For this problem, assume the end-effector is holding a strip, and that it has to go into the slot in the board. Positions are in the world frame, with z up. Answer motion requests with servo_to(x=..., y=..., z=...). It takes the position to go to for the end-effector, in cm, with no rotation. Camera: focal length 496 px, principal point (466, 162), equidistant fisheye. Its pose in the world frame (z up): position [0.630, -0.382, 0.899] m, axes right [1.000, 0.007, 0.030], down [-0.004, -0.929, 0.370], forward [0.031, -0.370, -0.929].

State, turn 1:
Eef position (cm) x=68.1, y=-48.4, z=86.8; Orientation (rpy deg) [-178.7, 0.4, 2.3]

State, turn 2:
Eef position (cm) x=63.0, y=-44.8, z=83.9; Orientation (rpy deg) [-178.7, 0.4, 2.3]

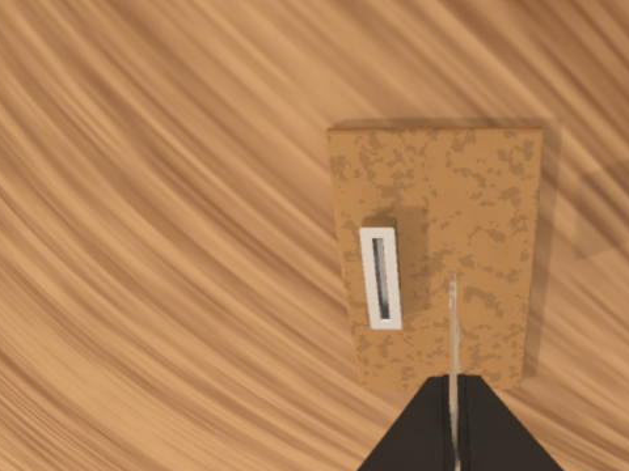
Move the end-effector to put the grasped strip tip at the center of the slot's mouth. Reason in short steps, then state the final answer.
Now at x=63.0, y=-44.8, z=83.9
Move by x=-1.7, y=0.0, z=-1.2
x: 63.0 - 1.7 = 61.3
y: -44.8 + 0.0 = -44.8
z: 83.9 - 1.2 = 82.7
Answer: servo_to(x=61.3, y=-44.8, z=82.7)
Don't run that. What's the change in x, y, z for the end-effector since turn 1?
x=-5.1, y=3.6, z=-2.9
